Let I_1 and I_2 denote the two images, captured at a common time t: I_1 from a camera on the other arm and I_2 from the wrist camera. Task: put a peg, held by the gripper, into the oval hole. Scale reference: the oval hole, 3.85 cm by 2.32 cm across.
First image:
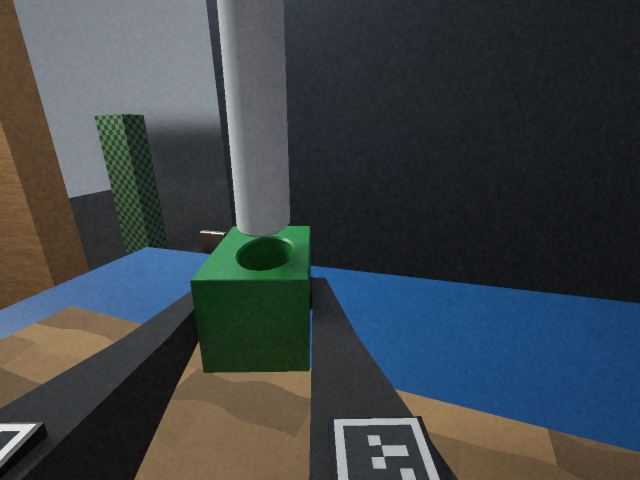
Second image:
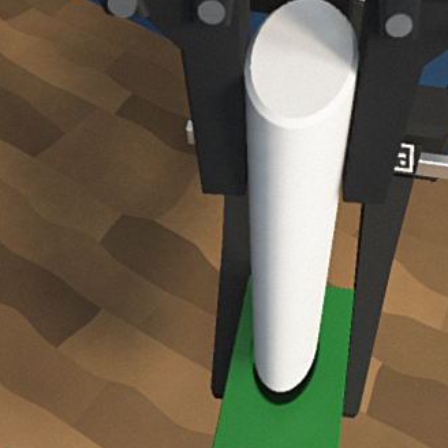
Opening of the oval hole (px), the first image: (266, 251)
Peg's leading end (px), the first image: (264, 223)
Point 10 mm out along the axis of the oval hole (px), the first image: (265, 229)
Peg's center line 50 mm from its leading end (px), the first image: (257, 95)
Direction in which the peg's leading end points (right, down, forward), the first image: [0.00, 0.94, 0.34]
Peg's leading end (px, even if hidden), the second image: (286, 339)
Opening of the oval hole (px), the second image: (284, 348)
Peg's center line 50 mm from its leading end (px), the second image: (290, 269)
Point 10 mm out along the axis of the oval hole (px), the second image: (285, 337)
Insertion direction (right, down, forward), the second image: [-0.07, 0.63, 0.77]
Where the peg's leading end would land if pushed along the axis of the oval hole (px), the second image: (285, 352)
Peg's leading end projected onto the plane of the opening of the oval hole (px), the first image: (266, 250)
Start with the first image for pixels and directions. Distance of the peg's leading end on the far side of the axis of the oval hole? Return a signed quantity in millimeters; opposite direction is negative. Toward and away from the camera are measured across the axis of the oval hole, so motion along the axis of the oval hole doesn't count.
1.5
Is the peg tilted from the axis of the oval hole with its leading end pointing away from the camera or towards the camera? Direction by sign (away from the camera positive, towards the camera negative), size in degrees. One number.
0.6
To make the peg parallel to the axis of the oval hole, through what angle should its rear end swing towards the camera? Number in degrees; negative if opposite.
-0.6
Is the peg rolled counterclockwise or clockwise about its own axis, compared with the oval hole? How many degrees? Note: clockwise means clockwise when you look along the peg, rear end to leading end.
0.0 deg
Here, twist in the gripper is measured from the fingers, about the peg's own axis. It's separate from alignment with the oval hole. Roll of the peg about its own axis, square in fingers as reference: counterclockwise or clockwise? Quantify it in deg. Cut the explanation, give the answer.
Clockwise, 5.4 deg
